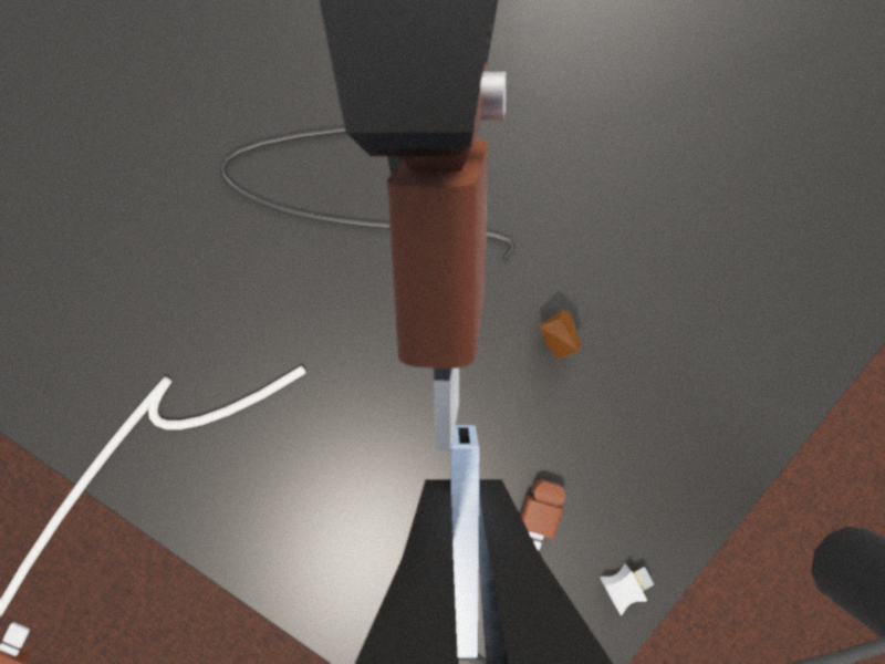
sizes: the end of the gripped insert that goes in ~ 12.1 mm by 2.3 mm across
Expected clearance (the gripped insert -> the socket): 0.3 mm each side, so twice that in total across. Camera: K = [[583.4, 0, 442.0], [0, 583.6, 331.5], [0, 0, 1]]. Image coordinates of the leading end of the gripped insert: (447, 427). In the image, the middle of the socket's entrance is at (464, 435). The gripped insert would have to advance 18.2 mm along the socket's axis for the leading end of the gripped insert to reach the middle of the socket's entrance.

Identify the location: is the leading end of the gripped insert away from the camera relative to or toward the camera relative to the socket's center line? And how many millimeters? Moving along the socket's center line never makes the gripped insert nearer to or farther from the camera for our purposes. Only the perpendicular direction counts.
toward, 49 mm
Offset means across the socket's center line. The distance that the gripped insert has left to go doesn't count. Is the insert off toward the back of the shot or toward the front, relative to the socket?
Toward the front
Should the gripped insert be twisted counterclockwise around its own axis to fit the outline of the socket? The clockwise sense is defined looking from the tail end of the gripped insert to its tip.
yes
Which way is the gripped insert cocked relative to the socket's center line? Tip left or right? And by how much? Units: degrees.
0 degrees
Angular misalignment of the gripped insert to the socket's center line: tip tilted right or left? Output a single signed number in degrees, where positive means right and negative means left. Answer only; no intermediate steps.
0
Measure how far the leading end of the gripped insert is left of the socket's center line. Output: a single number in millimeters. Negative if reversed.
+3
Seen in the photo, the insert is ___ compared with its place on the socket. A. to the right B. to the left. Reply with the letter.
B
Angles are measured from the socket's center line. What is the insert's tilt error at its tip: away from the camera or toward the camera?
The tip is off by 19° away from the camera.
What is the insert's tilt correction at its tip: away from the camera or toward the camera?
The tip needs 19° toward the camera.
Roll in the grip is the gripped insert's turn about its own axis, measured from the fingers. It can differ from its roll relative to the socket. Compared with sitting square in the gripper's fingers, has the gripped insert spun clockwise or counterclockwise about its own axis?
clockwise
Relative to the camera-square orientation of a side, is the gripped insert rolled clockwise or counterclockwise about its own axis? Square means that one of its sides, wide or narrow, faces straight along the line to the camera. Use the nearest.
clockwise
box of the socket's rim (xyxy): [457, 427, 471, 444]
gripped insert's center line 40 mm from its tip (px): (443, 176)
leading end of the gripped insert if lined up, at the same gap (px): (464, 363)
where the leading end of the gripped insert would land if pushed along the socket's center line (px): (447, 533)
